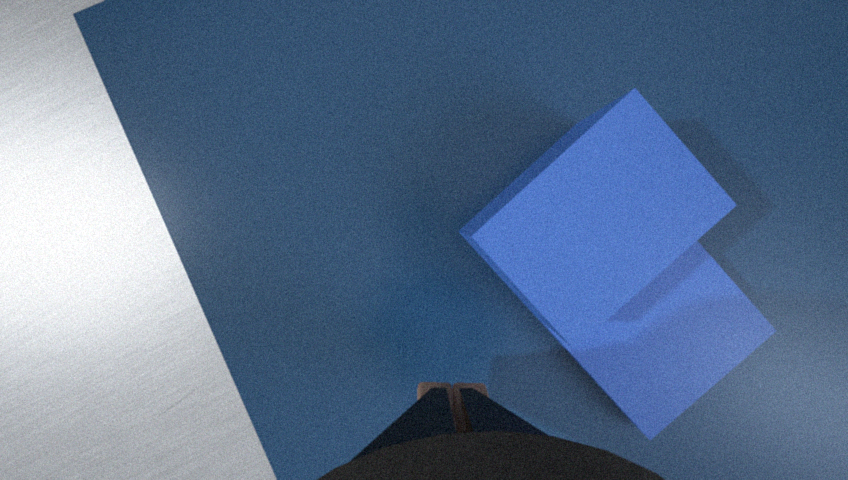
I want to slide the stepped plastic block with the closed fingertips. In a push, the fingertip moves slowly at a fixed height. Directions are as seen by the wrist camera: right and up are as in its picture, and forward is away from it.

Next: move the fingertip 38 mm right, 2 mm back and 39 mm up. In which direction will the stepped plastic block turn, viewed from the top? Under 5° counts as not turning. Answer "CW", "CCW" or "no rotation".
no rotation
